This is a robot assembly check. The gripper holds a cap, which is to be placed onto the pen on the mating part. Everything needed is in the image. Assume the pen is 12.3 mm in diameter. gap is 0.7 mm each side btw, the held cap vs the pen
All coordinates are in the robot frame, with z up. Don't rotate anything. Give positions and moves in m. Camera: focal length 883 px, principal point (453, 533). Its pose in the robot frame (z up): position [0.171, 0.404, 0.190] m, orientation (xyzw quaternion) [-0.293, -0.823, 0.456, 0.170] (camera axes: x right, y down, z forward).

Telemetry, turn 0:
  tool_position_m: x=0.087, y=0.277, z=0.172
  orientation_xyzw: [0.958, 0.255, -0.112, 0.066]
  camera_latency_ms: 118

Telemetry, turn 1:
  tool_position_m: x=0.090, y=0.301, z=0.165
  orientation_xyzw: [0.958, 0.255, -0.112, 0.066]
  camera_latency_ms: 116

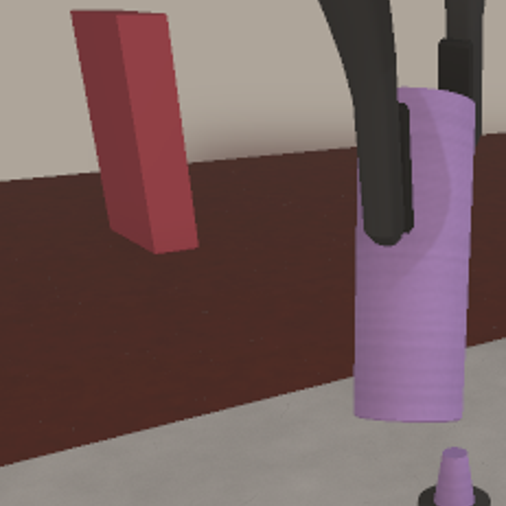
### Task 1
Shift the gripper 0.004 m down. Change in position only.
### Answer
x=0.000, y=0.000, z=-0.004

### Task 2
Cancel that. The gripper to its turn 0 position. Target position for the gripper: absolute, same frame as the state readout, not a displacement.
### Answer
x=0.087, y=0.277, z=0.172

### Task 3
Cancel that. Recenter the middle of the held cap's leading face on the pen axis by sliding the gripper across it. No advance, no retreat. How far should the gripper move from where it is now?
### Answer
x=-0.003, y=0.007, z=0.000
